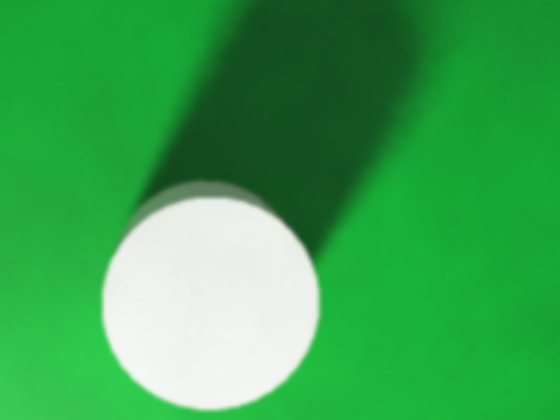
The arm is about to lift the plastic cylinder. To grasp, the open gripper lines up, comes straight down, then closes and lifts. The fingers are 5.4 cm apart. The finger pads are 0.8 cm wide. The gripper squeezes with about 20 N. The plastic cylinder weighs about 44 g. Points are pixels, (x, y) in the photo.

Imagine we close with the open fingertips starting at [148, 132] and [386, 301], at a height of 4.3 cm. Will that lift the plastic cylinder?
No.
